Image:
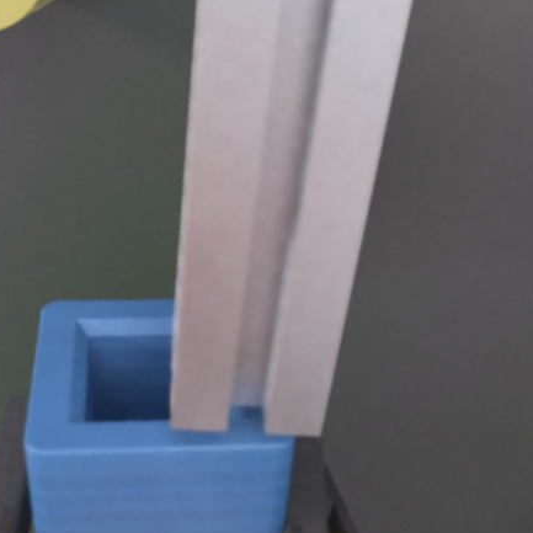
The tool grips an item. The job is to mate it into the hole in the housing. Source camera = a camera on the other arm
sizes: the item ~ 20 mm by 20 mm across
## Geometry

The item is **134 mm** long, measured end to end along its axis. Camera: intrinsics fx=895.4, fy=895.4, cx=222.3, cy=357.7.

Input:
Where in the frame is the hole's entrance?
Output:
(157, 365)

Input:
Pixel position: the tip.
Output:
(242, 385)

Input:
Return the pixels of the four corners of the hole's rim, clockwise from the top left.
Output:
(88, 325), (222, 323), (235, 410), (83, 413)

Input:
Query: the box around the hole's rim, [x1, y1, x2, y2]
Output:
[83, 323, 235, 413]

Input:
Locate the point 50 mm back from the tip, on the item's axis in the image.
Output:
(290, 25)

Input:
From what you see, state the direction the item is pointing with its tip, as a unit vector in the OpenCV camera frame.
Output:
[-0.09, 0.80, 0.59]

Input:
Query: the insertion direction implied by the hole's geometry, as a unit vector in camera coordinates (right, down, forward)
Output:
[-0.04, 0.80, 0.60]

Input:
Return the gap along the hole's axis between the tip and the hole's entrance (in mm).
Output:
1.7 mm

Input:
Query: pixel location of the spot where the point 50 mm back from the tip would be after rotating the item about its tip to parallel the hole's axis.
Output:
(267, 24)

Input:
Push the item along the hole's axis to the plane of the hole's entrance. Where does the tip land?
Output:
(241, 394)

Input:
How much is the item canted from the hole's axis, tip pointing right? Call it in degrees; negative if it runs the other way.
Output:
-3

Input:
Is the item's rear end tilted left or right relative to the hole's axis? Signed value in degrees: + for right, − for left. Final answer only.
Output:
3

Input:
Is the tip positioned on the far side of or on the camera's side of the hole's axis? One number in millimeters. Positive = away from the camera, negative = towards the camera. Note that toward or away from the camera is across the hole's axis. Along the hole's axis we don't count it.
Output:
-6.2

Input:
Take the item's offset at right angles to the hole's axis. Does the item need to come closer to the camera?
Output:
No.

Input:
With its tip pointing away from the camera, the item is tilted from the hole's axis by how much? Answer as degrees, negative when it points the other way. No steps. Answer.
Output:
0

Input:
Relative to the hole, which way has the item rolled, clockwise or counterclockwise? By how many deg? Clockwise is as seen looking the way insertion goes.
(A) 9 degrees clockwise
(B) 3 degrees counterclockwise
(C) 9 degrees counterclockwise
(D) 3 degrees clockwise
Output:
D

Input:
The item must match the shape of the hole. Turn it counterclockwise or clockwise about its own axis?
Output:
Counterclockwise

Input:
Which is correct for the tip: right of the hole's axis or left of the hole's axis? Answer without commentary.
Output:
Right

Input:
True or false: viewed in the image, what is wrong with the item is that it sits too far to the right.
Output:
True

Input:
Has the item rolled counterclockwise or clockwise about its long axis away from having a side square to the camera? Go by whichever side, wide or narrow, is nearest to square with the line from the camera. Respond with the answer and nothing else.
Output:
Counterclockwise
